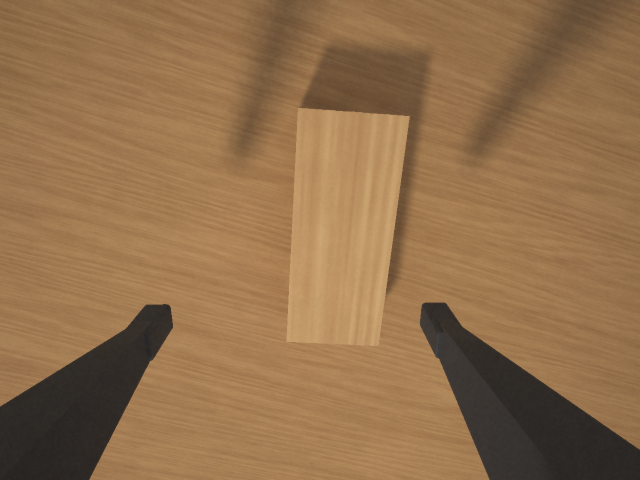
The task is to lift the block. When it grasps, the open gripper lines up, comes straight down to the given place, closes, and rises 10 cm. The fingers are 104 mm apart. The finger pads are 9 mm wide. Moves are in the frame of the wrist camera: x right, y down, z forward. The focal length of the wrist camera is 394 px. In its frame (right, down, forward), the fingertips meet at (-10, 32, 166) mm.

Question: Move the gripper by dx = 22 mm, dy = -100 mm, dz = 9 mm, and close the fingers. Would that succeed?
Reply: No

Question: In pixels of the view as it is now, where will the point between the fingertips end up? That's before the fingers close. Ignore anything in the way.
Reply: (347, 85)
